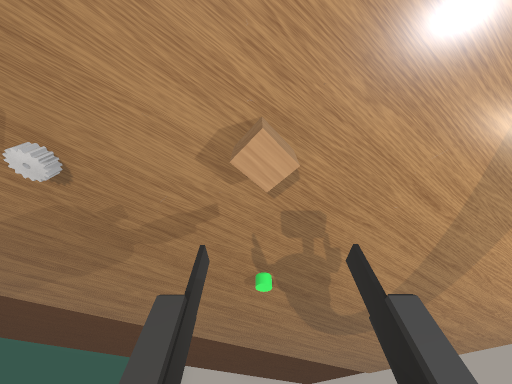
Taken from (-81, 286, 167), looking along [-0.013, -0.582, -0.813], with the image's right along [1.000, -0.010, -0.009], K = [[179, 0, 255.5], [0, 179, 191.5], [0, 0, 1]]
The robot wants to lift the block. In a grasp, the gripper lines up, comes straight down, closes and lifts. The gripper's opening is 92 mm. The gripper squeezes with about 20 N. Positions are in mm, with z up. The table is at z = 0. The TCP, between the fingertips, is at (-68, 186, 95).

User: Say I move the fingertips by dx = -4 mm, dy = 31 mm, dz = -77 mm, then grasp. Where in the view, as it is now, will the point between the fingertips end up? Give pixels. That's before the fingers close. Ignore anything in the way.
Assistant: (267, 158)

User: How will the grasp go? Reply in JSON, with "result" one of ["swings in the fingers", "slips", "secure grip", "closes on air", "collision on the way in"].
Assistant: {"result": "secure grip"}

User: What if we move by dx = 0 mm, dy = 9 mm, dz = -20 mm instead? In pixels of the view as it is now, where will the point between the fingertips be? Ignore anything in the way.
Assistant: (275, 220)

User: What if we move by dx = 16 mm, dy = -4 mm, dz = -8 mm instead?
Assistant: (299, 246)

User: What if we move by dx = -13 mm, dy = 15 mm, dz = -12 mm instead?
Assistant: (257, 222)

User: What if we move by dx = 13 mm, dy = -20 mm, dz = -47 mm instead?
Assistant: (286, 222)
